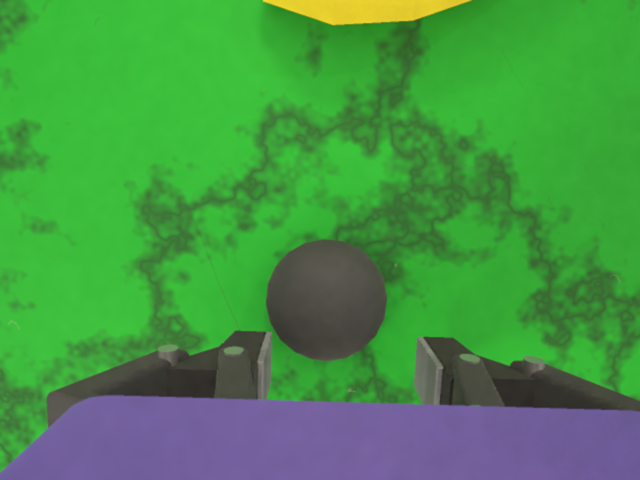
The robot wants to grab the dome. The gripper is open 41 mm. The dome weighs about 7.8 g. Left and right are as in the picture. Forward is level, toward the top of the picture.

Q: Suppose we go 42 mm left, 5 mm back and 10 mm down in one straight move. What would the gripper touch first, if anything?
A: The dome
